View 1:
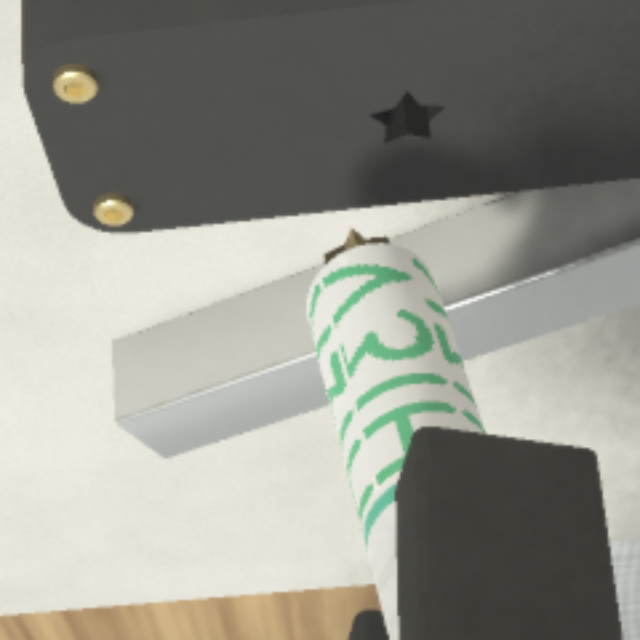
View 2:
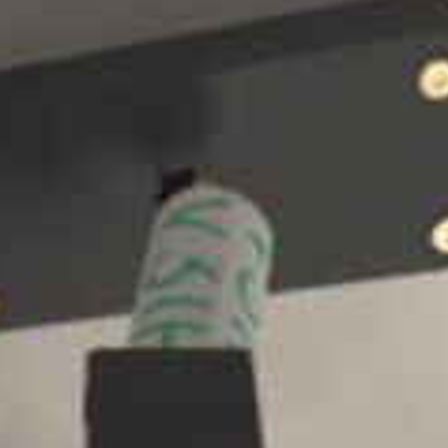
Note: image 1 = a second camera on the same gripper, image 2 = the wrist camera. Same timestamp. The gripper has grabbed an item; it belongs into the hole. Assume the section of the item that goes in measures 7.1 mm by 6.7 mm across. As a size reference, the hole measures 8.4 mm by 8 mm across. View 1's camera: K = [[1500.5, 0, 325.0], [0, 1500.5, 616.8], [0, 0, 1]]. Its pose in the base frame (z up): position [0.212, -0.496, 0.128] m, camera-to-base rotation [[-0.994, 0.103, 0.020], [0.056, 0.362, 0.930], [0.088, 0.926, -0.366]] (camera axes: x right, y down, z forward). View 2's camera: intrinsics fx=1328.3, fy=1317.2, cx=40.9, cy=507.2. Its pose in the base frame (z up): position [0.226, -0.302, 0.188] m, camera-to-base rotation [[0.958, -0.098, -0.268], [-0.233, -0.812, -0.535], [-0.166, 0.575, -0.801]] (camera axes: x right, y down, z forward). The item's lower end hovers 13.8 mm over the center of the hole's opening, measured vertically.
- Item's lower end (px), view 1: x=357, y=252
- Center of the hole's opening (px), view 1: x=407, y=119
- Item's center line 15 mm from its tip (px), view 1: x=385, y=349
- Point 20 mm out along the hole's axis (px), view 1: x=428, y=276
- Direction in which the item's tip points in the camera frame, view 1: [-0.18, -0.79, 0.59]
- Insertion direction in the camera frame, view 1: [-0.09, -0.93, 0.37]
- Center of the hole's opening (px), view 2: x=179, y=190
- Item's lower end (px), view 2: x=221, y=198
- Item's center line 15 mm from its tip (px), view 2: x=204, y=280
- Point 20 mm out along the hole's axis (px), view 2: x=165, y=254
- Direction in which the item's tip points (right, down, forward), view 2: [0.21, -0.77, 0.61]
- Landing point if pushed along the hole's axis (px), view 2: x=227, y=157
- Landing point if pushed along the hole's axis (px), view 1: x=345, y=146
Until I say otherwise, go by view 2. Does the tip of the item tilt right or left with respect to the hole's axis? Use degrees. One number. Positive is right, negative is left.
1
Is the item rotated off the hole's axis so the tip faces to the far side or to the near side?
Near side
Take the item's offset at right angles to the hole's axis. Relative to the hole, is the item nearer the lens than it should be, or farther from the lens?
Nearer
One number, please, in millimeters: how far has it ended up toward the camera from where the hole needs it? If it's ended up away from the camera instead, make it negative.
+5.5 mm
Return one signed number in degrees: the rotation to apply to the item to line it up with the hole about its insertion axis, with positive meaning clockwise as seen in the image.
6
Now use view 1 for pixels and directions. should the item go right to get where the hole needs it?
yes
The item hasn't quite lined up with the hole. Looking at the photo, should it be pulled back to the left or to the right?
It should be pulled back to the right.
